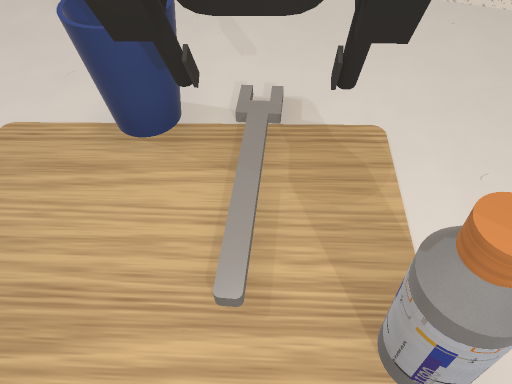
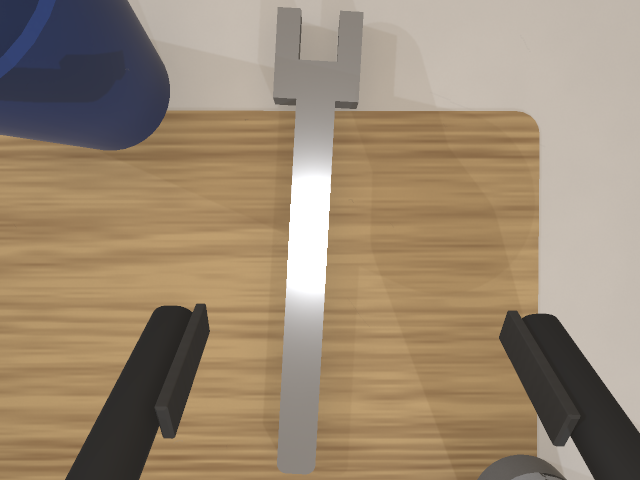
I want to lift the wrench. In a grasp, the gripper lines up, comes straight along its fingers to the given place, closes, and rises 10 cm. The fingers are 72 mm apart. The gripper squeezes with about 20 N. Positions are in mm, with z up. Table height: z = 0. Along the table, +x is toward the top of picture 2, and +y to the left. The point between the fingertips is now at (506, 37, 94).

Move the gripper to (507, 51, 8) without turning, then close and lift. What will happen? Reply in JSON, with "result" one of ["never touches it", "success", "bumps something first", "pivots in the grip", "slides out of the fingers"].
{"result": "success"}
